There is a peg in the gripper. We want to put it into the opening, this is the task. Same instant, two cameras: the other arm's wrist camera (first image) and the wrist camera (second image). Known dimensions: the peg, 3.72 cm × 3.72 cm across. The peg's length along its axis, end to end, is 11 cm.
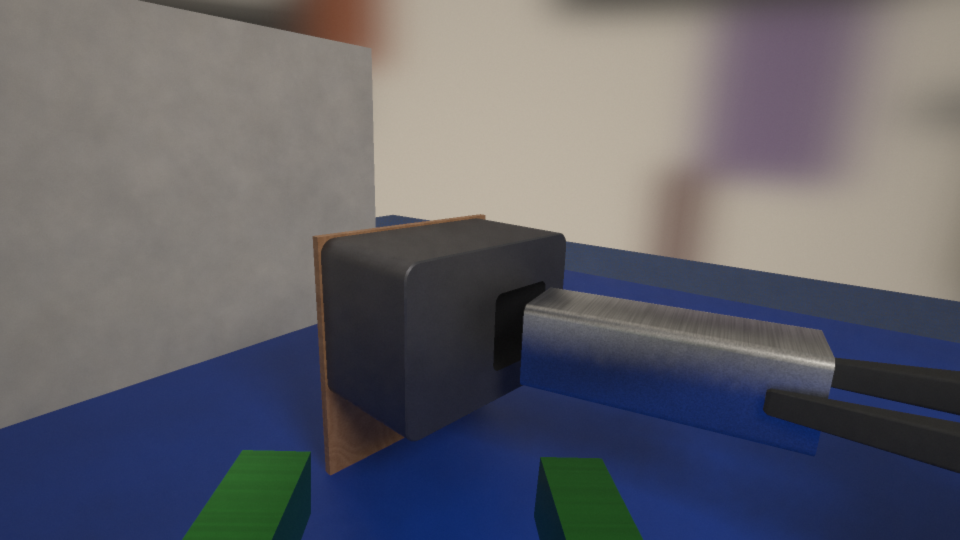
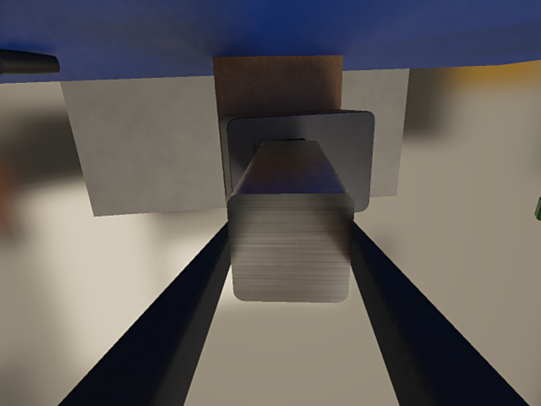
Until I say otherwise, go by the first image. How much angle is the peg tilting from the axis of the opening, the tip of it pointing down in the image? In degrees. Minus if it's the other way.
7
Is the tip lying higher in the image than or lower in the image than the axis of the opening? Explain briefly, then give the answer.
Tip at (536, 334), opening at (520, 324)
Gap along the axis ≈ 11.7 mm
Pushed straight in, it lands at (517, 327)
Its miss has a component of 3.5 px down in the image
Scale that way ≈ 2.12 px/mm
Offset = 3.5 / 2.12 = 1.7 mm
Answer: lower
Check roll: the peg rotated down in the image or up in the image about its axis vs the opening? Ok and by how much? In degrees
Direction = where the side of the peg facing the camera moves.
up, 1 deg
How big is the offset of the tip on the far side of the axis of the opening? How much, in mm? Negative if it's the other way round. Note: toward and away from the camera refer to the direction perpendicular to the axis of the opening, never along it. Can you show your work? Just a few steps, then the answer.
The first image: tip at (536, 334), opening at (520, 324)
The second image: tip at (289, 169), opening at (281, 167)
Let g be the gap along the axis, d the offset away from the first image's camera, and s the offset downward in the first image
s ≈ 1.7 mm
In the first image it looks 8.5 mm out along the axis: 0.82 g + 0.57 d = 8.5
In the second image it looks 5.3 mm out along the axis: 0.33 g - 0.91 d - 0.25 s = 5.3
Solving: g = 11.8 mm, d = -2.0 mm
Answer: -2.0
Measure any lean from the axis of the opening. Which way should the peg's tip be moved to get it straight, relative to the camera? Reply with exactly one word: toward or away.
away
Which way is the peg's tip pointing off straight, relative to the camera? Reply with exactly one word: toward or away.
toward
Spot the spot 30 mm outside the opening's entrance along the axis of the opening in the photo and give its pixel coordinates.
(574, 342)
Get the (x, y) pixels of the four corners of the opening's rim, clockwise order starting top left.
(495, 295), (546, 279), (541, 350), (492, 373)
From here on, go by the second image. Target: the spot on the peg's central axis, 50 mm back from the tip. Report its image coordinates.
(289, 192)
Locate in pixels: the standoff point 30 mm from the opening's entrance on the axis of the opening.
(294, 177)
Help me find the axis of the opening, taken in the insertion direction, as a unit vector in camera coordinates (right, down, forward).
[-0.23, -0.31, 0.92]
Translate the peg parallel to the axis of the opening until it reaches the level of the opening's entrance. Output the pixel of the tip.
(284, 166)
